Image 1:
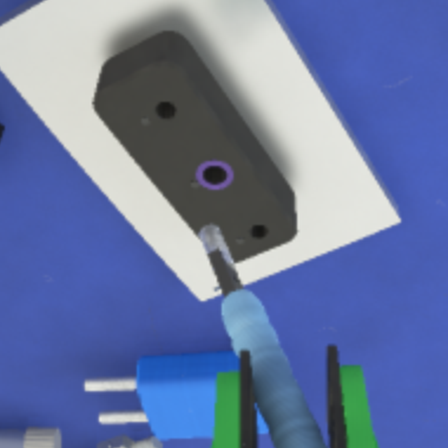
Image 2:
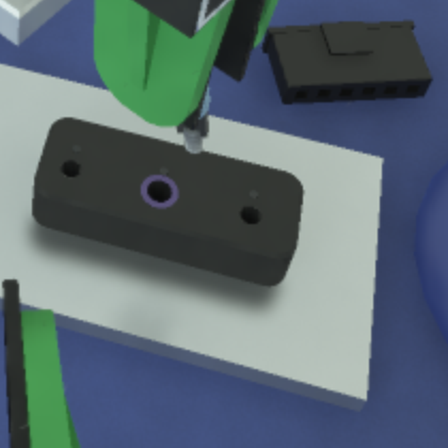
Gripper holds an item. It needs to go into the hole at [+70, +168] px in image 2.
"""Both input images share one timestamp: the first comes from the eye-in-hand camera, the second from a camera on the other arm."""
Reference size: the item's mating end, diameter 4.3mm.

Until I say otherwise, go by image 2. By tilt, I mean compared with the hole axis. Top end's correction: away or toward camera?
away

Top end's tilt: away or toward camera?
toward

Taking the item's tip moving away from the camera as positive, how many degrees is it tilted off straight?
15°

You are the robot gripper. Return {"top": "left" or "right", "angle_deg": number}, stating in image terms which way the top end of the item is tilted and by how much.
{"top": "left", "angle_deg": 9}

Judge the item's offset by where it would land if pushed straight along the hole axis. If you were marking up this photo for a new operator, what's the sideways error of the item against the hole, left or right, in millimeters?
Right, 26 mm

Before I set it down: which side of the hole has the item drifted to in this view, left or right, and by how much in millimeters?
Right, 26 millimeters

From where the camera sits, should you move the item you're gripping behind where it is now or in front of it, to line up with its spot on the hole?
Behind

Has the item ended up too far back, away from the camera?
No

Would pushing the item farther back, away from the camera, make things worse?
No
